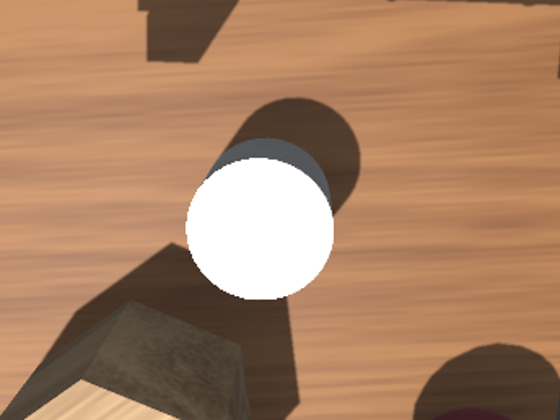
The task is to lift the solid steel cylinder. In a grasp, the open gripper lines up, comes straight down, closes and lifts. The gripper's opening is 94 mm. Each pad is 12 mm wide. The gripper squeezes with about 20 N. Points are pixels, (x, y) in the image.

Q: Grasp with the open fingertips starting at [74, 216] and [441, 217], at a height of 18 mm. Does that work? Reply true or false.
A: true
